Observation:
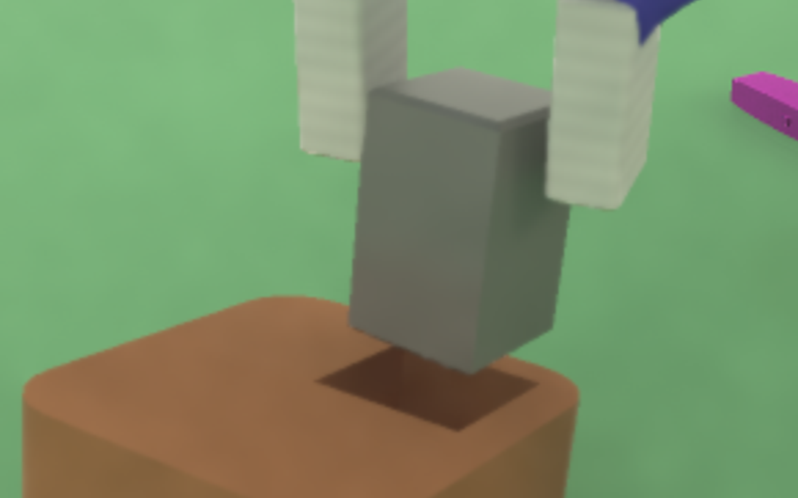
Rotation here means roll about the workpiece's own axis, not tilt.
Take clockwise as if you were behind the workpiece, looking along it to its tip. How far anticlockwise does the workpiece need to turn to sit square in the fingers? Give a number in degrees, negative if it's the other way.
+15

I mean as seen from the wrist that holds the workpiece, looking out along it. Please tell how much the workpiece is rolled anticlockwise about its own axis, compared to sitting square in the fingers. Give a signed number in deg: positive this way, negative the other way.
-15
